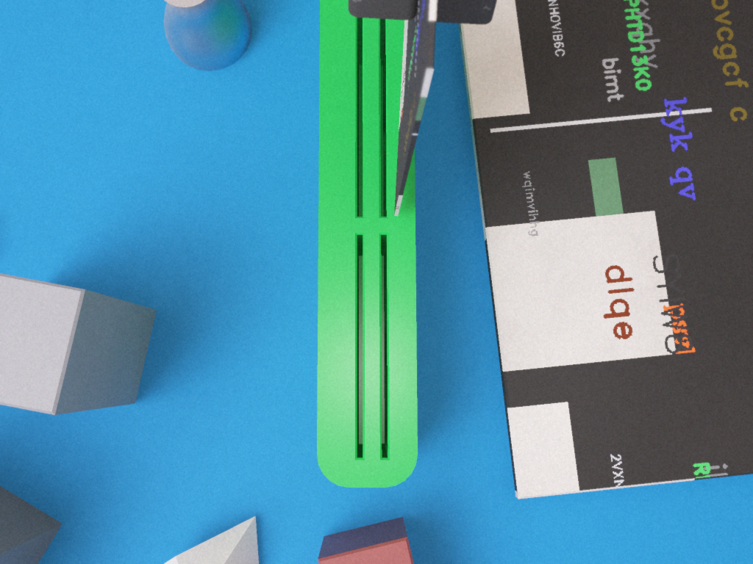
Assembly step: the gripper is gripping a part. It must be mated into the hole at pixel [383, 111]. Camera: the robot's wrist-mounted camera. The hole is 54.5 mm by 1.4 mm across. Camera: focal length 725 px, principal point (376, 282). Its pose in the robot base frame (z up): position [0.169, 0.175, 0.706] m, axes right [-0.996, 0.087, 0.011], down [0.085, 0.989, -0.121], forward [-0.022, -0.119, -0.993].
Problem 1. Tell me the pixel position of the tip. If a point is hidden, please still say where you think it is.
(401, 110)

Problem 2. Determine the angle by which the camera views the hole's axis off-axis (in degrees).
20°

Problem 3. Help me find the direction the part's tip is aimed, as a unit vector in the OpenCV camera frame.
[-0.02, 0.13, 0.99]

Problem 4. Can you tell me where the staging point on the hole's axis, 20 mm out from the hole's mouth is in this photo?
(385, 79)

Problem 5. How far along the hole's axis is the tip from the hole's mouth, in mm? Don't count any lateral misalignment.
2.7 mm

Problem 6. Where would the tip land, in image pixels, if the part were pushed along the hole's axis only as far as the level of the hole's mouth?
(401, 114)

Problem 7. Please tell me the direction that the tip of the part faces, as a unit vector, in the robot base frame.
[0.01, 0.01, -1.00]

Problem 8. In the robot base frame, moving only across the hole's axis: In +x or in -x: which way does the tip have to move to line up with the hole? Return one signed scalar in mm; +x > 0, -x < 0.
4.4

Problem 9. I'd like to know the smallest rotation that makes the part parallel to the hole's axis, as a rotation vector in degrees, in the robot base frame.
[0, 1, 0]

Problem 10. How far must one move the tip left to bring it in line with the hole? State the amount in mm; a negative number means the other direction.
4.6

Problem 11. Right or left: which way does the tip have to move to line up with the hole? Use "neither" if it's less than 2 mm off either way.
left

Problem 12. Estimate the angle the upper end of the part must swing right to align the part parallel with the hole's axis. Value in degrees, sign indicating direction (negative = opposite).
-1

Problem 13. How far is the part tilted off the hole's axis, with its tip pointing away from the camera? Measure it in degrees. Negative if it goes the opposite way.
-1

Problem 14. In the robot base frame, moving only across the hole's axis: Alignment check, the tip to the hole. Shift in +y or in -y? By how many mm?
-y, 1.3 mm

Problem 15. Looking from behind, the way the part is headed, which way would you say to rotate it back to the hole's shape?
Counterclockwise.

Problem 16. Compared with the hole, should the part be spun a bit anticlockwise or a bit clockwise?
anticlockwise
